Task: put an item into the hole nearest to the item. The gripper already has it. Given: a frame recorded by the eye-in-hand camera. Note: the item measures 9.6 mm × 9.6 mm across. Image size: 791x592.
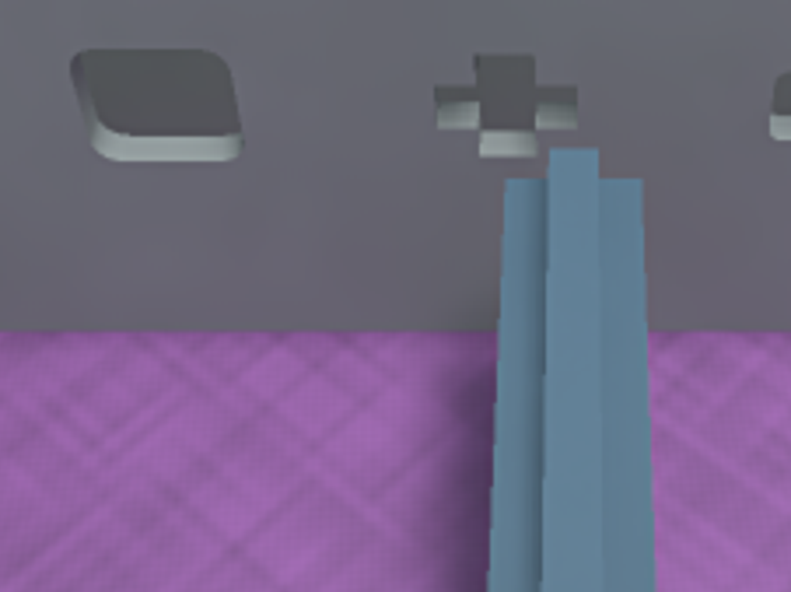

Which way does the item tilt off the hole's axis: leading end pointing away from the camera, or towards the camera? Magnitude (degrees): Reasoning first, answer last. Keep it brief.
Leading end at [573, 194]
30 mm back along its center line: [572, 575]
If it were straight, that would be at [573, 575]
The difference has a component of 0.0 px away from the camera
At about 8.78 px/mm, that's 0.0 / 8.78 = 0.0 mm
Its tail end leans asin(0.0 / 30) = 0° that way
So: 0°
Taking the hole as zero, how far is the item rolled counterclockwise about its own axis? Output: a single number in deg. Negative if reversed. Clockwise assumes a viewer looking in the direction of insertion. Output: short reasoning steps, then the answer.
Across its leading end, its midline runs from [506, 194] to [640, 194]
Matched to the hole, that would run from [506, 194] to [640, 194]
So it's rolled about 0°
So: 0
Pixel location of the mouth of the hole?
[506, 106]
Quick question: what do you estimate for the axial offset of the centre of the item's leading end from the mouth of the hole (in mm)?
7.8
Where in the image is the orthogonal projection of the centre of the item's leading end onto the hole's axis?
[503, 184]
